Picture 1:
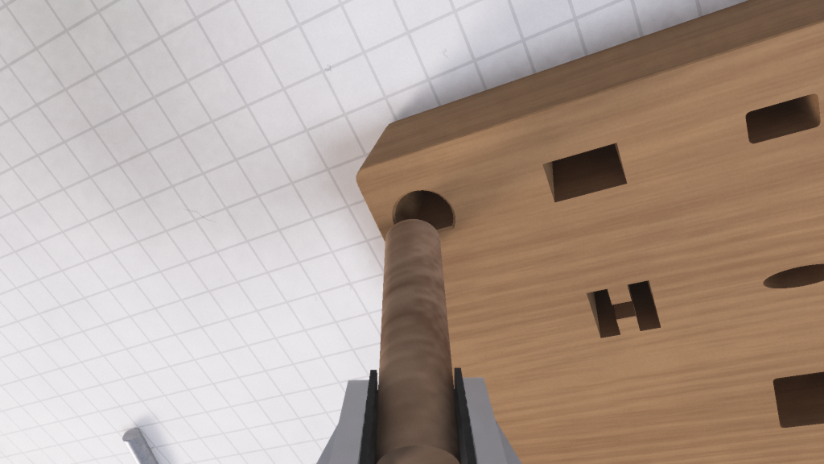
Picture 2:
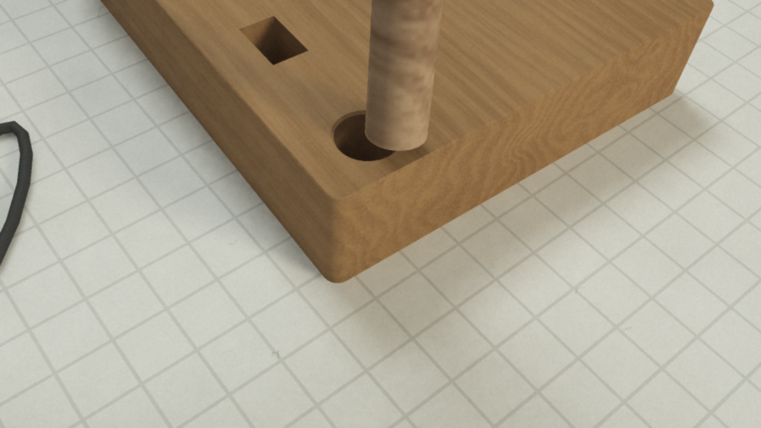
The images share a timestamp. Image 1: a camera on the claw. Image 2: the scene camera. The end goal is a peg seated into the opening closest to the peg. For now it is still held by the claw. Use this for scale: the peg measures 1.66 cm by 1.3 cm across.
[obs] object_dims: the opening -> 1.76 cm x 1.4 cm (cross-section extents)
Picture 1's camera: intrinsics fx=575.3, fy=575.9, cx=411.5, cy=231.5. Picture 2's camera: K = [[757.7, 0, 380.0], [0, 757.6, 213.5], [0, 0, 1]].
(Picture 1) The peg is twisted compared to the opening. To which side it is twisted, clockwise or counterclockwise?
Counterclockwise
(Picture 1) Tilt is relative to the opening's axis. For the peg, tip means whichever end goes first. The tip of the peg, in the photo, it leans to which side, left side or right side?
left
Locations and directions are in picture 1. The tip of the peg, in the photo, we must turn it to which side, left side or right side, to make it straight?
right
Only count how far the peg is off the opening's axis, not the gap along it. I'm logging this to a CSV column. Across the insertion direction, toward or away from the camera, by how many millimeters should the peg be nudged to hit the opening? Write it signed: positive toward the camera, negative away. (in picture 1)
8
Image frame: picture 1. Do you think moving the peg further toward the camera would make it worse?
No
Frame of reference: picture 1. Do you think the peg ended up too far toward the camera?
No
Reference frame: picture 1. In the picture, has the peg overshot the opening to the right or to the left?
It has overshot to the left.
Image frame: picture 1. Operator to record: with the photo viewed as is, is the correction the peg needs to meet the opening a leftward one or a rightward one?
Rightward
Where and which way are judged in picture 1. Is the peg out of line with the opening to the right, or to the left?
left
